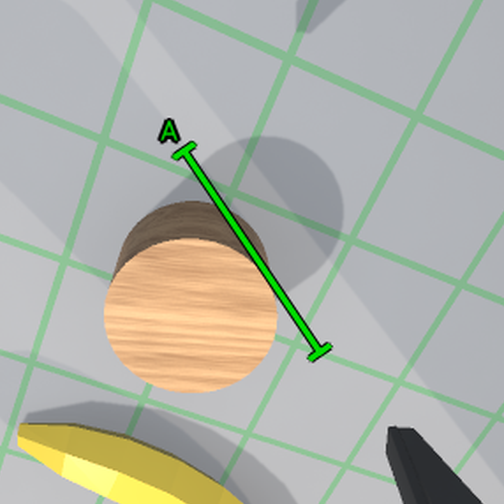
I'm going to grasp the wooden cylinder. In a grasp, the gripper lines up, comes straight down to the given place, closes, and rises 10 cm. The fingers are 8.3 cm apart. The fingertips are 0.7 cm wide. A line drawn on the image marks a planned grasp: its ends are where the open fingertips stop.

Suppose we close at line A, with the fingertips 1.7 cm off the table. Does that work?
No.
